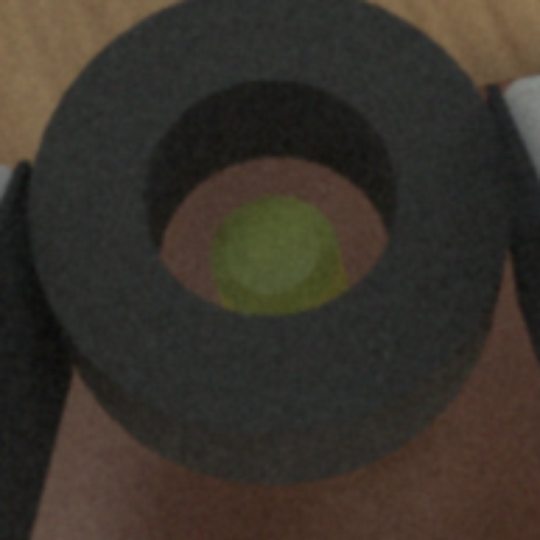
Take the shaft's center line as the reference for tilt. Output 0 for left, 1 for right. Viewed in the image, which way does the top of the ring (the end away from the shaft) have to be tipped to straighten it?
0
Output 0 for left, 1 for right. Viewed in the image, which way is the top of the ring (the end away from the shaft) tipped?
1
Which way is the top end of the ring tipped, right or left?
It's tipped right.
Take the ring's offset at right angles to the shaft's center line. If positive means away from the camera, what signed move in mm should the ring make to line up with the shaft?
+1.9 mm
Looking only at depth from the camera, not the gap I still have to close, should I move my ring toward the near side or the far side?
Toward the far side.
